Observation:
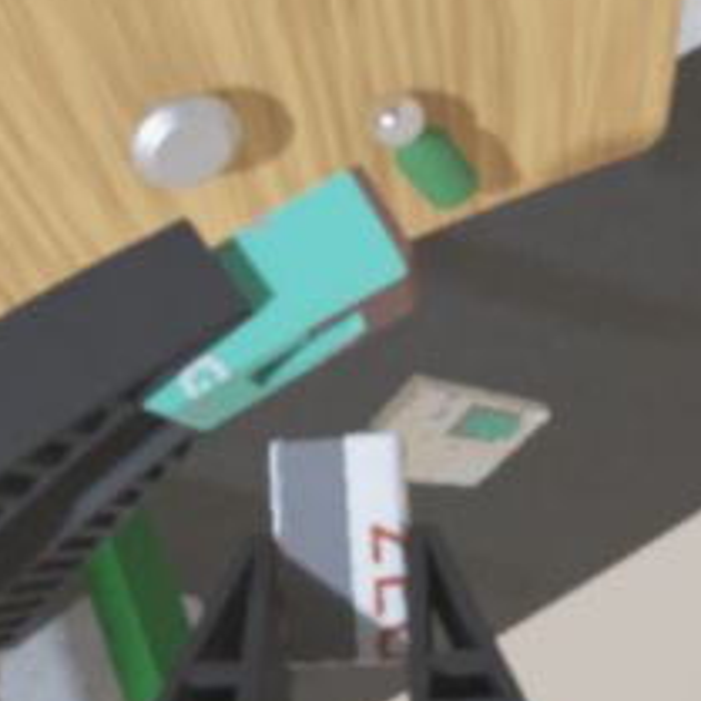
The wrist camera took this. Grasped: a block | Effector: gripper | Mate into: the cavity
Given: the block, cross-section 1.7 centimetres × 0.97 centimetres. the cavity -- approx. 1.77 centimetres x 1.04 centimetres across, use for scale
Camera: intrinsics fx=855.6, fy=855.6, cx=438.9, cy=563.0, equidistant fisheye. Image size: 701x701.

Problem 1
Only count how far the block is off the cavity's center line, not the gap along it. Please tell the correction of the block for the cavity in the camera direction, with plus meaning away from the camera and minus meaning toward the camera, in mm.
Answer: +3.7 mm
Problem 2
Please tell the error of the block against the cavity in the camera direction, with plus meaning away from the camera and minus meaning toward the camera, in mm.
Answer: -3.7 mm
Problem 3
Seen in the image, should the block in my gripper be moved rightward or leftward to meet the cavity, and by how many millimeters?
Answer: Rightward, 2.2 mm
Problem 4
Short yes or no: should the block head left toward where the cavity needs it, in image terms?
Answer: No
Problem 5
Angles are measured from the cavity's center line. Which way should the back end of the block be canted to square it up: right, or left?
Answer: It should be canted right.
